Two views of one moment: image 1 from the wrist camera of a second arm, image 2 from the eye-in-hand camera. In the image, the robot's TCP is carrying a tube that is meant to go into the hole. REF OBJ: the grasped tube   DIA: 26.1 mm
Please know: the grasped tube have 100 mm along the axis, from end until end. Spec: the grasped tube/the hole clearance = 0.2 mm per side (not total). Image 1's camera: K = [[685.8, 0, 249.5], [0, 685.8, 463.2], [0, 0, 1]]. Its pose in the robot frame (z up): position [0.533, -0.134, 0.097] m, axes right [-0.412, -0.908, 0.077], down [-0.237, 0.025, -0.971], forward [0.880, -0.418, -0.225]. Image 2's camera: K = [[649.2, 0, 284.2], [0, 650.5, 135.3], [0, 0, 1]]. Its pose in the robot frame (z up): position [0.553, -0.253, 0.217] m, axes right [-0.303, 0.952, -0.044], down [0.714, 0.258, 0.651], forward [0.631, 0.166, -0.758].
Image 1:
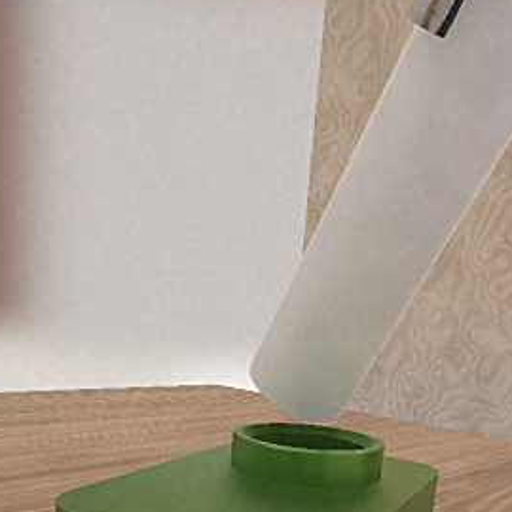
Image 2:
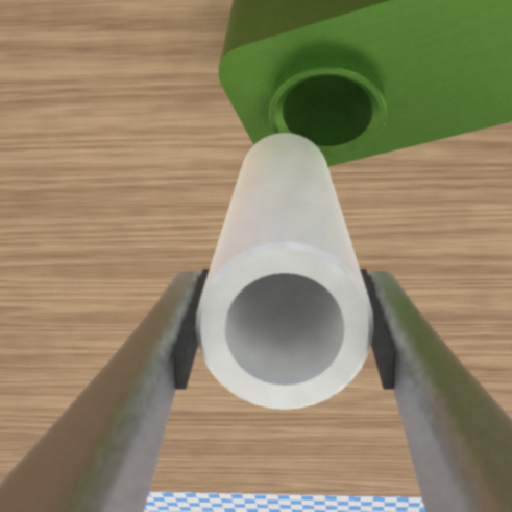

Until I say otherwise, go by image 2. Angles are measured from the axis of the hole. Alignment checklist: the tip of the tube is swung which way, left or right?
left
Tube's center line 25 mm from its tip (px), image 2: (284, 197)
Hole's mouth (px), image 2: (327, 116)
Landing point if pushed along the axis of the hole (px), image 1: (294, 420)
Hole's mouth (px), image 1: (308, 435)
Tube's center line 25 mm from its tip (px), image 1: (343, 302)
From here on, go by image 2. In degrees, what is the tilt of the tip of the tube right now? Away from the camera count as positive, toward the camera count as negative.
+31.4°
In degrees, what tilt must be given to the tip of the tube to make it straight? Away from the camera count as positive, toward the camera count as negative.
-31.4°
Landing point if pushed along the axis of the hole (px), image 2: (285, 157)
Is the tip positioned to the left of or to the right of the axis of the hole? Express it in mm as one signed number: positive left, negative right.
12
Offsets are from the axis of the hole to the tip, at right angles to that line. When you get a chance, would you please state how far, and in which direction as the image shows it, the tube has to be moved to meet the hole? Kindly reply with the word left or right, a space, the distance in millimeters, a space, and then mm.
right 12 mm
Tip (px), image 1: (297, 387)
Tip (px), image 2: (284, 176)
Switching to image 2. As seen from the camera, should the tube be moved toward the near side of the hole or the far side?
near
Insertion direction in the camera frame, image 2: [0.04, -0.65, 0.76]
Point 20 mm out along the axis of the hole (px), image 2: (327, 164)
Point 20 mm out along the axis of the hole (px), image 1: (317, 346)
